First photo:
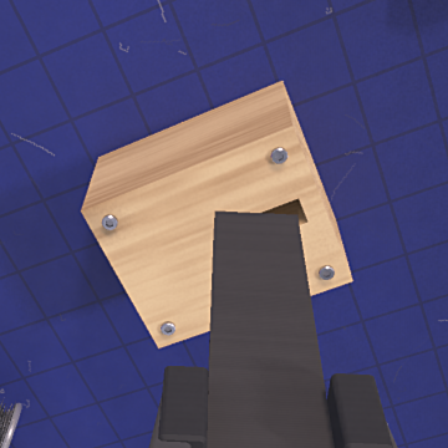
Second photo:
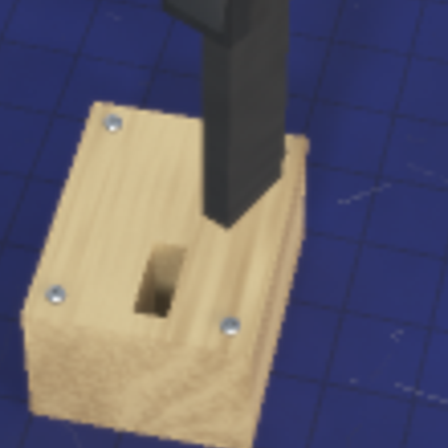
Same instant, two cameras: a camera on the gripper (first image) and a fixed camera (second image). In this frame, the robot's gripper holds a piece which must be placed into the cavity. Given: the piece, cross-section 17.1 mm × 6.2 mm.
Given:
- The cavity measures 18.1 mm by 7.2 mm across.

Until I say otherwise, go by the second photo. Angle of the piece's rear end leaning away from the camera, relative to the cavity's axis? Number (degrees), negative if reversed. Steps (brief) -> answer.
If it were straight, the piece would be seen about 38° from end-on
It's seen about 39° from end-on
Its rear end leans 39 - 38 = 1° away from the camera, so its tip points towards the camera
Answer: 1
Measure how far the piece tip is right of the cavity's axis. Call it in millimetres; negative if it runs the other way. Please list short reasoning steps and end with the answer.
Tip at (243, 198), cavity at (160, 279)
Gap along the axis ≈ 32.3 mm
Pushed straight in, it lands at (241, 298)
Its miss has a component of 81.1 px right
Scale that way ≈ 4.99 px/mm
Offset = 81.1 / 4.99 = 16.3 mm
Answer: 16.3
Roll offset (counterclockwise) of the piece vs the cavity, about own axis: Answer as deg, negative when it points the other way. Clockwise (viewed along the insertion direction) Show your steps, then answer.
Across its tip, its midline runs from (233, 192) to (252, 203)
Matched to the cavity, that would run from (231, 196) to (254, 200)
So it's rolled about 26° clockwise
Answer: -26
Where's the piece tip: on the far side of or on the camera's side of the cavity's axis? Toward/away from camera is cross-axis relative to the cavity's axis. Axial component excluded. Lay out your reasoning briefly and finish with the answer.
The second photo: tip at (243, 198), cavity at (160, 279)
The first photo: tip at (254, 224), cavity at (269, 222)
Let g be the gap along the axis, d the offset away from the second photo's camera, and s the offset to the right in the second photo
s ≈ 16.2 mm
In the second photo it looks 14.8 mm out along the axis: 0.59 g + 0.8 d - 0.02 s = 14.8
In the first photo it looks -3.1 mm across the axis (right is positive): -0.89 d - 0.46 s = -3.1
Solving: g = 32.3 mm, d = -4.9 mm
Answer: Camera's side
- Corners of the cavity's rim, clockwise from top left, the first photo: (231, 223), (298, 198), (308, 222), (242, 246)
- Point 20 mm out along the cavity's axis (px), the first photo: (274, 262)
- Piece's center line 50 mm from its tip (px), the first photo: (263, 373)
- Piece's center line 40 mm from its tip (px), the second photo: (245, 55)
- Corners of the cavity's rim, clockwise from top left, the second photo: (153, 241), (187, 247), (167, 318), (131, 312)
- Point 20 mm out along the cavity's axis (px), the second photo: (158, 217)
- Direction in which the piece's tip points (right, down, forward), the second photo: [-0.04, 0.70, 0.72]
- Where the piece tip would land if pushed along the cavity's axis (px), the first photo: (249, 163)
